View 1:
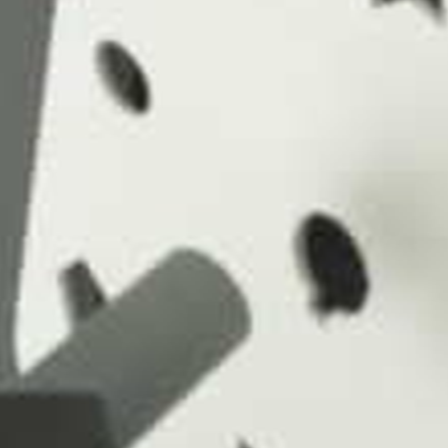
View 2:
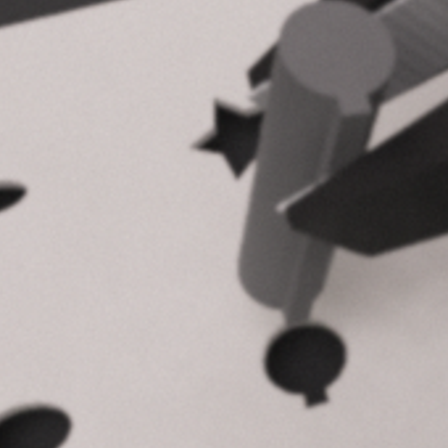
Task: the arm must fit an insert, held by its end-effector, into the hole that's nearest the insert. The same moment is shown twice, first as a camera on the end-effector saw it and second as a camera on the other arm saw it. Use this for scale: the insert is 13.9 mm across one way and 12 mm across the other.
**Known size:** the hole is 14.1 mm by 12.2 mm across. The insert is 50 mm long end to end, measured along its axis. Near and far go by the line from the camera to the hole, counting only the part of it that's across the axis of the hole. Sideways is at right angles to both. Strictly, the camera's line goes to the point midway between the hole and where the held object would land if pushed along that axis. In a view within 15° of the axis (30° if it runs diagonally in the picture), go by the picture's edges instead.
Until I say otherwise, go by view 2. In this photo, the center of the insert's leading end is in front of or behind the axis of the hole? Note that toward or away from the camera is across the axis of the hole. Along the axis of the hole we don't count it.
Behind

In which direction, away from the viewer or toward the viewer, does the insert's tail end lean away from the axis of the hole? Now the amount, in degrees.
Toward, 7.0°

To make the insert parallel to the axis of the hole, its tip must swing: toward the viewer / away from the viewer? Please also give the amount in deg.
Toward, 7.0°

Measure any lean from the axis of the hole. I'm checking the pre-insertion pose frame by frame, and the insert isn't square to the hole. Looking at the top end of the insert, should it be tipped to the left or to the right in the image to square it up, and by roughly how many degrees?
To the left, about 13.8°

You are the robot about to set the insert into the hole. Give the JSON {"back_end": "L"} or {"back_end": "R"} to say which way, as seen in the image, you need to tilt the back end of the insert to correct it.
{"back_end": "L"}
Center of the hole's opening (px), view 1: [328, 265]
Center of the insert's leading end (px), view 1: [206, 297]
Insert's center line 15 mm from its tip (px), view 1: [111, 380]
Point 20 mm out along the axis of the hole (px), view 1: [189, 322]
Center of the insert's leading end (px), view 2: [282, 270]
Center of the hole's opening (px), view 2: [304, 355]
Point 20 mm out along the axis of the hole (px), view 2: [283, 288]
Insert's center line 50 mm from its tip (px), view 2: [337, 48]
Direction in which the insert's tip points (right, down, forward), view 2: [-0.28, 0.38, 0.88]
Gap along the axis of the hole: 18.8 mm
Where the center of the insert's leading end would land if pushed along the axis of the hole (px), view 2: [302, 335]
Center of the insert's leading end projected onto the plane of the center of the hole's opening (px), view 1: [337, 244]
